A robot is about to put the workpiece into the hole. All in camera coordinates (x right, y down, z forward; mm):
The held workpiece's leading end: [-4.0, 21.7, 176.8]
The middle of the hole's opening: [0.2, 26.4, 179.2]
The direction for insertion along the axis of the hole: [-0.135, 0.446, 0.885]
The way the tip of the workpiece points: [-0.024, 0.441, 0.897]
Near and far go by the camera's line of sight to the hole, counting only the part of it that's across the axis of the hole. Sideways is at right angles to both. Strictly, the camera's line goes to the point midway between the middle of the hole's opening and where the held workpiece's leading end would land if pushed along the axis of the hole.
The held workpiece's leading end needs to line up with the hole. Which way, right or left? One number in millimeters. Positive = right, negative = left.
5.5
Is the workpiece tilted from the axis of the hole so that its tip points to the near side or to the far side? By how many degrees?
3 deg to the far side
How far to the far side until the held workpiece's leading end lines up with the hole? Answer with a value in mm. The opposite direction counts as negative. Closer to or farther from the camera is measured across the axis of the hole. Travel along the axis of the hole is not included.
-1.4
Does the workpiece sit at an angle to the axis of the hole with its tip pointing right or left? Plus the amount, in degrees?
6 deg right
